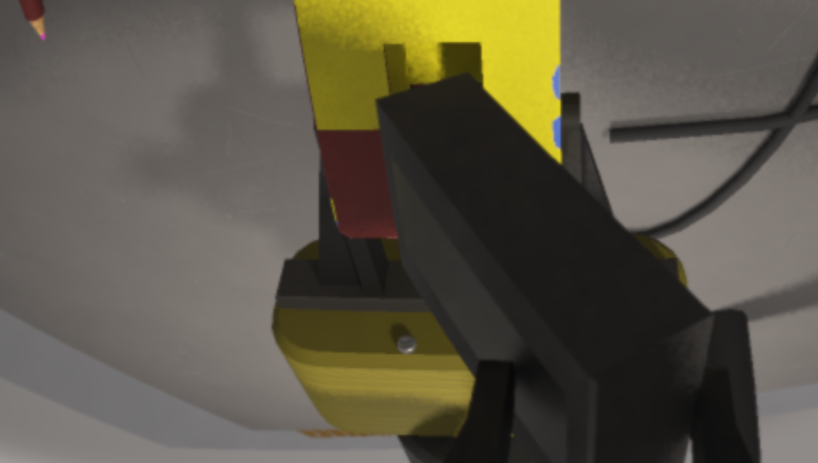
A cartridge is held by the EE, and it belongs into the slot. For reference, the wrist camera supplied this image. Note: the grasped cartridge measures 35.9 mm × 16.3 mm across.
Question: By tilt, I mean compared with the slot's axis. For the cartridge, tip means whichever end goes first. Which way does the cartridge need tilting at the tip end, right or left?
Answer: Right
